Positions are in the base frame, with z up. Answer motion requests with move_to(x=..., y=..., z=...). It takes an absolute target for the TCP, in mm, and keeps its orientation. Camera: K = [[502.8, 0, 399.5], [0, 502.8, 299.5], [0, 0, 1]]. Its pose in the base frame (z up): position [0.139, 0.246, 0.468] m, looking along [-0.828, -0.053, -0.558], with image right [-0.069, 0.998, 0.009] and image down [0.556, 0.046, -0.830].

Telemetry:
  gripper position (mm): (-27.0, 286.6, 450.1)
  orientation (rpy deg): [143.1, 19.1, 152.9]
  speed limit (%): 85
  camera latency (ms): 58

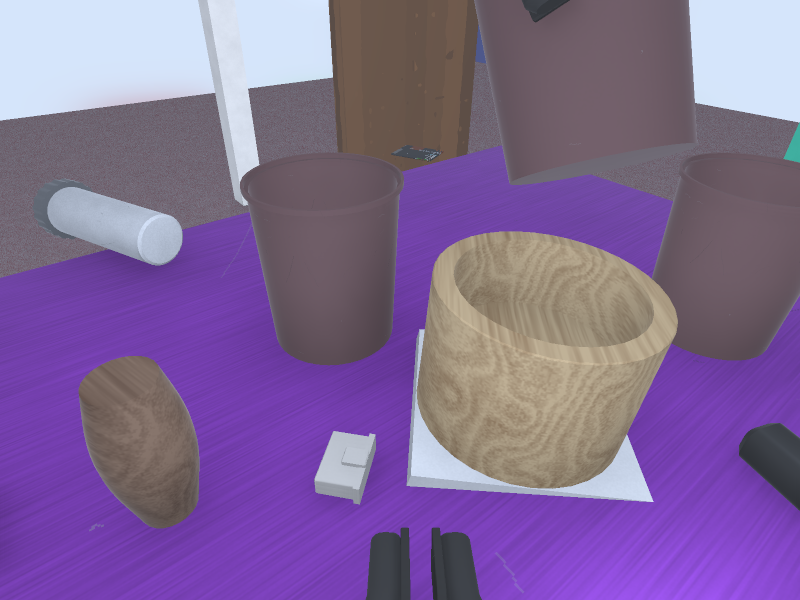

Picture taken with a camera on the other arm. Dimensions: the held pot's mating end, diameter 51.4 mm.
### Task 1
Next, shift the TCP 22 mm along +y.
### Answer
move_to(x=-27.0, y=308.6, z=450.1)
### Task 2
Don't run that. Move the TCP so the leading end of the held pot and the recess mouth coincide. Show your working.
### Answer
Now at (-27.0, 286.6, 450.1)
Move by (13.7, -10.2, -33.2)
x: -27.0 + 13.7 = -13.3
y: 286.6 - 10.2 = 276.4
z: 450.1 - 33.2 = 416.9
Answer: move_to(x=-13.3, y=276.4, z=416.9)
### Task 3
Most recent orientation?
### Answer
[143.1, 19.1, 152.9]
